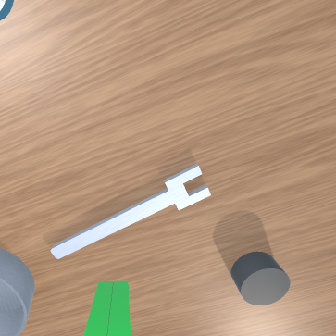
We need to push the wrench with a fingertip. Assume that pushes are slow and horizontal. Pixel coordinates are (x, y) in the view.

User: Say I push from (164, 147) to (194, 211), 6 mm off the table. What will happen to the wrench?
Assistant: It slides, and turns clockwise by about 25° (seen from above).
